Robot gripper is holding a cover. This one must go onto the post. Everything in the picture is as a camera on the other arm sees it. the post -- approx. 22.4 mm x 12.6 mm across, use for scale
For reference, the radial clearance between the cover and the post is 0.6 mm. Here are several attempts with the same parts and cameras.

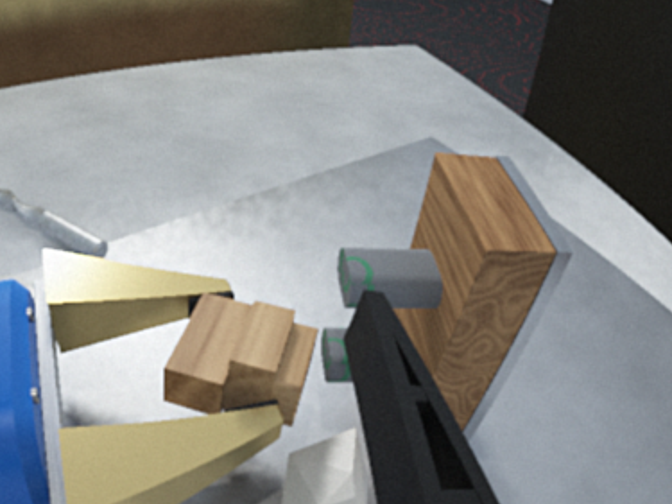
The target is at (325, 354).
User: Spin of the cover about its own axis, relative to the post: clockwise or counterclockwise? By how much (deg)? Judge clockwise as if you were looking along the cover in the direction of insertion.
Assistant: 4.3° counterclockwise

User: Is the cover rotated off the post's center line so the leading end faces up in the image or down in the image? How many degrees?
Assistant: 13.9° down

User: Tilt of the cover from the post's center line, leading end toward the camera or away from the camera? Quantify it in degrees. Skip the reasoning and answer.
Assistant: 10.8° toward
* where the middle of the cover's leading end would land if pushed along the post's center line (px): (332, 377)

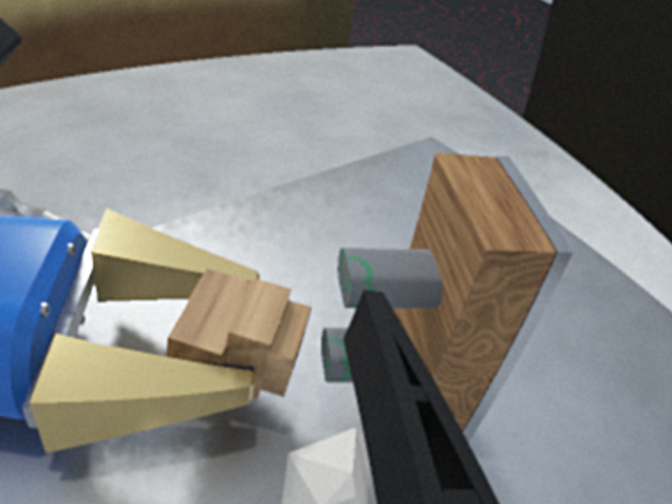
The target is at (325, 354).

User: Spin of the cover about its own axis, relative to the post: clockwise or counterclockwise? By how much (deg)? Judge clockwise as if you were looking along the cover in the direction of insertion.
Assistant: 2.1° counterclockwise

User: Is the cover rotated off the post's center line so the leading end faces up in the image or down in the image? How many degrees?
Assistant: 16.3° down

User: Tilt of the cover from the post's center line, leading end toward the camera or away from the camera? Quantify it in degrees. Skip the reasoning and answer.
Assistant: 10.1° toward
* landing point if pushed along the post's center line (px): (324, 351)

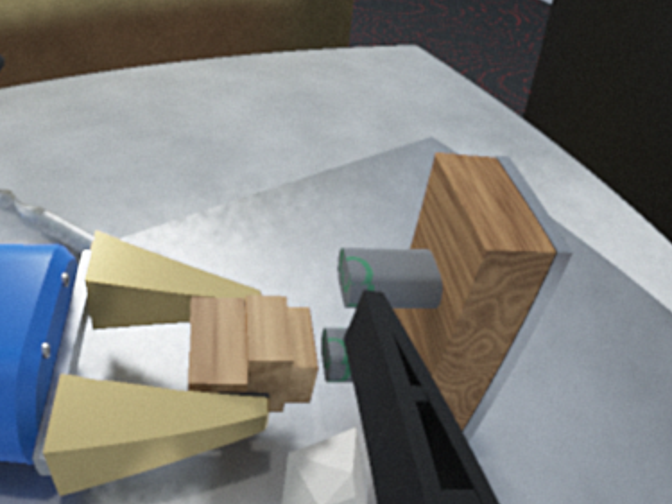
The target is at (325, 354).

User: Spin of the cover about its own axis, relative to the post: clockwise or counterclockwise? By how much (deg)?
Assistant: 0.0°

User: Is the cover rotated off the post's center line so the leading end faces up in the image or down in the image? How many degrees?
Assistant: 0.0°

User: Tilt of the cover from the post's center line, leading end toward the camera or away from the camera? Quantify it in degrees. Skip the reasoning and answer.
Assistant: 0.0°
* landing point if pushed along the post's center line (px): (325, 354)

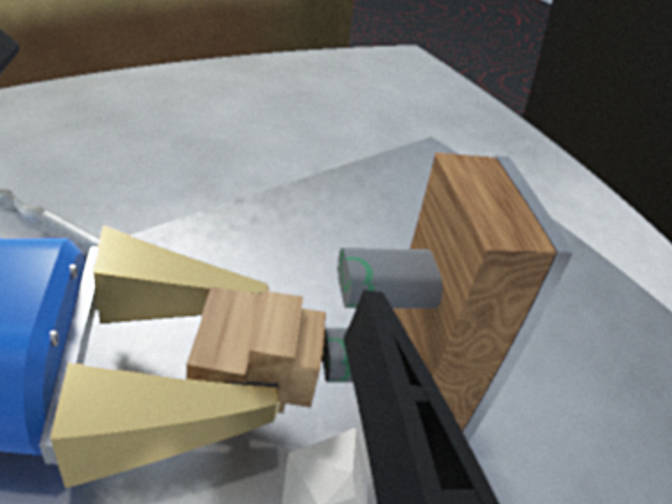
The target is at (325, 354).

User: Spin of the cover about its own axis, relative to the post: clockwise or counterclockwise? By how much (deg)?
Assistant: 2.7° counterclockwise

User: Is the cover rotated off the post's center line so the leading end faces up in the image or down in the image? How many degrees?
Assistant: 8.6° down

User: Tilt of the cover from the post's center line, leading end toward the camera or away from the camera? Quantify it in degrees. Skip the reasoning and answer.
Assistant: 7.8° toward
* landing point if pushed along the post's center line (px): (327, 359)

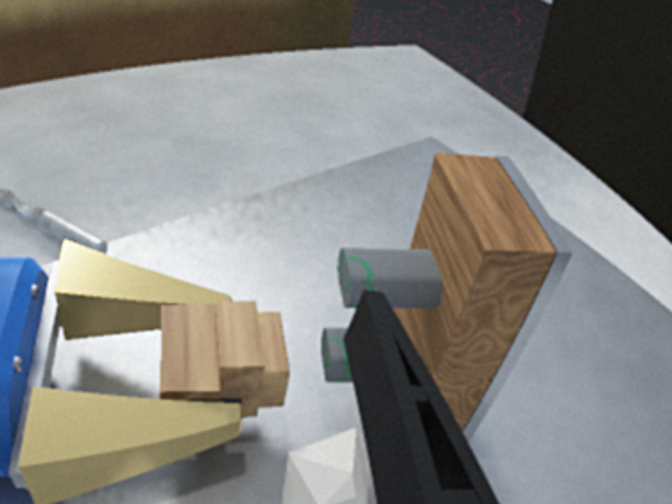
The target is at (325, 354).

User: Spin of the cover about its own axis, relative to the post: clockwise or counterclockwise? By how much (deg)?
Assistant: 0.0°

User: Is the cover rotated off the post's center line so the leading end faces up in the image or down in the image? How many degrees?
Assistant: 2.2° up

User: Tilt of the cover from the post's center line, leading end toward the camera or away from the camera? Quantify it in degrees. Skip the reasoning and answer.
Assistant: 1.9° away
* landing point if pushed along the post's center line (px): (324, 358)

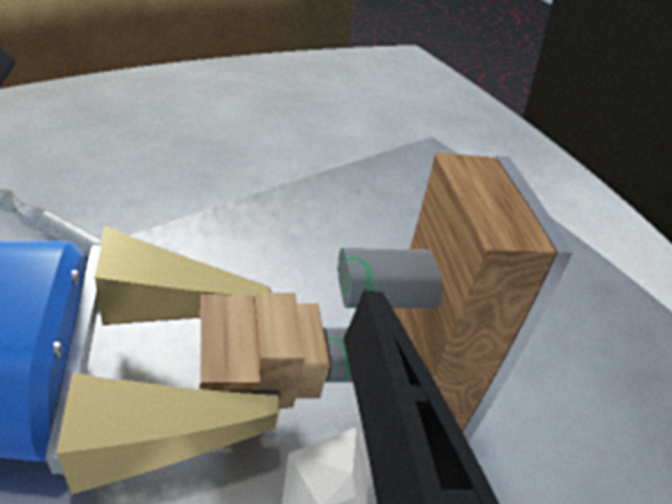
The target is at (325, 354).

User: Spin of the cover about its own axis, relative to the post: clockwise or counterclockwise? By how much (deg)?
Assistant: 1.3° clockwise

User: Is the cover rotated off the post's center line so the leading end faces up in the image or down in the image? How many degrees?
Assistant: 0.9° up

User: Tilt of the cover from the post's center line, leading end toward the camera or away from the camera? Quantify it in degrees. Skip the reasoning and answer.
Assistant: 0.7° away
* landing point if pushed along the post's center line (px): (324, 350)

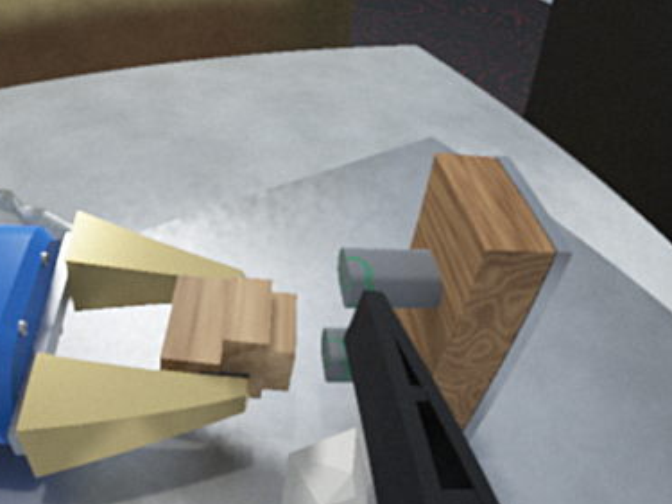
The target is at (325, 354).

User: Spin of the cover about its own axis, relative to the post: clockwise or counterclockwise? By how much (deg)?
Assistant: 0.0°

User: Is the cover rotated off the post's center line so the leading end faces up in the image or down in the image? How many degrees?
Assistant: 4.5° down

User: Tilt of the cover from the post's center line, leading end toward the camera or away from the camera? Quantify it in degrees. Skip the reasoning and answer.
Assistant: 3.8° toward
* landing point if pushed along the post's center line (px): (328, 342)

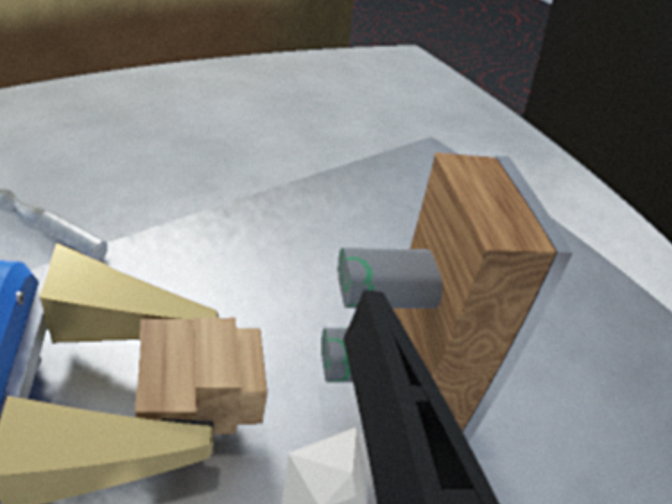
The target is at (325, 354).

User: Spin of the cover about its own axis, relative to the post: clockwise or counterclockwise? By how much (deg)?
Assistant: 2.3° clockwise

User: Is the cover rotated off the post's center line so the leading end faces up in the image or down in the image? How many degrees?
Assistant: 2.2° up

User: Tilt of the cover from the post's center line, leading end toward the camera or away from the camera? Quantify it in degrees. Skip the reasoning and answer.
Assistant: 1.3° away
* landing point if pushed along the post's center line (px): (324, 375)
